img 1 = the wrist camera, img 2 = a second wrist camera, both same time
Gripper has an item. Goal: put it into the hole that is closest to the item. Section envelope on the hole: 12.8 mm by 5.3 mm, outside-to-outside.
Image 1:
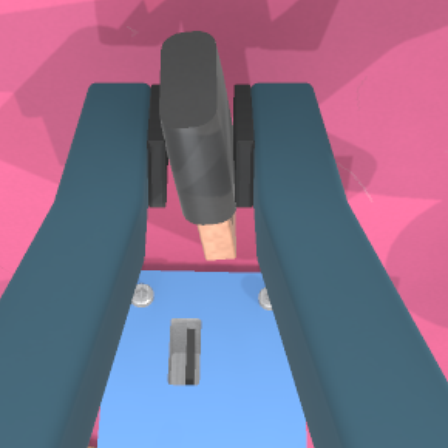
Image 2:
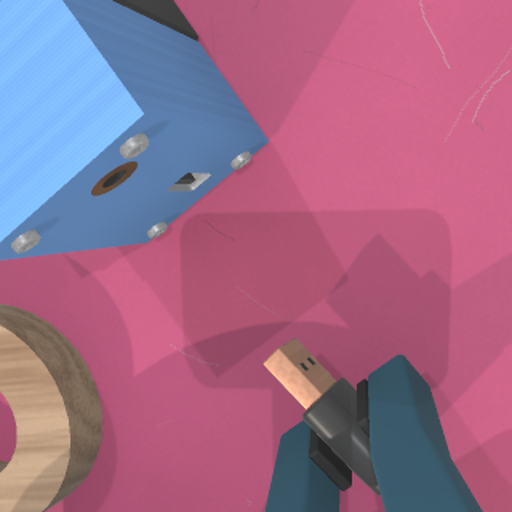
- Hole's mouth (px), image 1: x=184, y=351
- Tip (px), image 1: x=220, y=226
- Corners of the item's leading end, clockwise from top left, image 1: x=205, y=194, x=235, y=192, x=236, y=259, x=205, y=261
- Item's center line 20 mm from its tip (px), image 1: x=201, y=140
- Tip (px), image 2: x=279, y=349
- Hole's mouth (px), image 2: x=190, y=182
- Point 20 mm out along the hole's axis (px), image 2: x=254, y=272
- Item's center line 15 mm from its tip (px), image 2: x=333, y=406
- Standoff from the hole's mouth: 34 mm
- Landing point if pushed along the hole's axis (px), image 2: x=171, y=200
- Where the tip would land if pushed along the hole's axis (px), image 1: x=218, y=344
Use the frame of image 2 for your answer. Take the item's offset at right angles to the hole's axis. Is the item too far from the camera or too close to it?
Too far from the camera, by 3 mm.
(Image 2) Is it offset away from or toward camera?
Away
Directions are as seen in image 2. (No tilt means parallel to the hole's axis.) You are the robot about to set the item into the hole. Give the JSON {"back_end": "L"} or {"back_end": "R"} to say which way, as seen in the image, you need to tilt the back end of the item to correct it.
{"back_end": "L"}
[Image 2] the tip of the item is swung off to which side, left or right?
left
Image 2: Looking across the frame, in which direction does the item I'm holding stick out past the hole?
To the left.
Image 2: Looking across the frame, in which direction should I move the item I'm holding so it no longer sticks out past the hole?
To the right.
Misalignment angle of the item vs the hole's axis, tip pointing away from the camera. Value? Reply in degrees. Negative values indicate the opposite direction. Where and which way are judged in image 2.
3
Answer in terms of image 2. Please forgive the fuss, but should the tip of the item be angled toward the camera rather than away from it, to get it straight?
Yes
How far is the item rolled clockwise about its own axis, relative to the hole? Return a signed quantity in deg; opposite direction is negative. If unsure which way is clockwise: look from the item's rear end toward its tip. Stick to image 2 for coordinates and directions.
-2
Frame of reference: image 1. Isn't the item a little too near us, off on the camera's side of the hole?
No
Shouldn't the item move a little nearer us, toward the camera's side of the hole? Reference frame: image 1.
Yes
